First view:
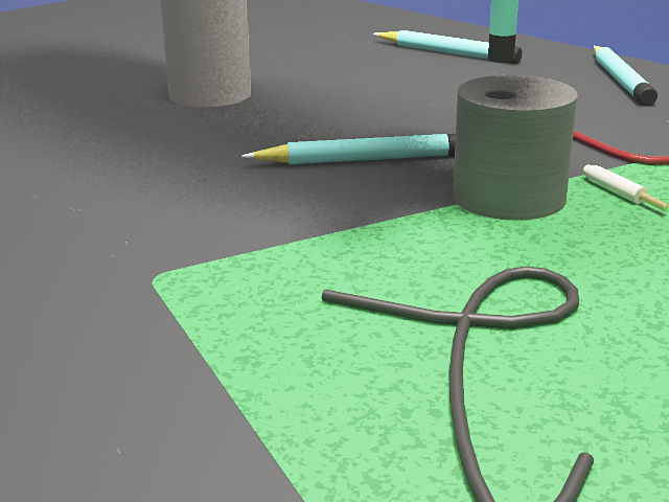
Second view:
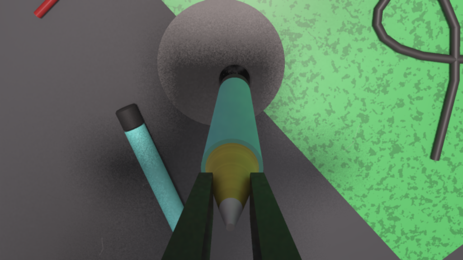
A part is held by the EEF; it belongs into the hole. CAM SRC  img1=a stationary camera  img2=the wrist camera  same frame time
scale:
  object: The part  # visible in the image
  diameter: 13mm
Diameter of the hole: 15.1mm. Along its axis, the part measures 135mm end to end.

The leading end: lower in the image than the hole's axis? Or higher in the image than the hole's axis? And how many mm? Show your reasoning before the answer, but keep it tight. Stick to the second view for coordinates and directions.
Leading end at (234, 88), hole at (234, 80)
Gap along the axis ≈ 17.5 mm
Pushed straight in, it lands at (234, 82)
Its miss has a component of 1.8 px toward the bottom of the picture
Scale that way ≈ 2.09 px/mm
Offset = 1.8 / 2.09 = 0.9 mm
Answer: lower, 0.9 mm
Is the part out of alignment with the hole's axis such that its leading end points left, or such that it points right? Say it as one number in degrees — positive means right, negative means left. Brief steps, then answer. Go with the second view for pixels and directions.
Leading end at (234, 88)
50 mm back along its center line: (233, 111)
If it were straight, that would be at (235, 111)
The difference has a component of 1.8 px left
At about 3.01 px/mm, that's 1.8 / 3.01 = 0.6 mm
Its tail end leans asin(0.6 / 50) = 1° that way, so its leading end points right
Answer: +1
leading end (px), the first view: (500, 60)
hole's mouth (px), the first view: (500, 94)
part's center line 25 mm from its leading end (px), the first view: (504, 9)
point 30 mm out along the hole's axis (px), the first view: (504, 35)
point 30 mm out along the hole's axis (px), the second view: (235, 90)
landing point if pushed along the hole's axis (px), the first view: (498, 94)
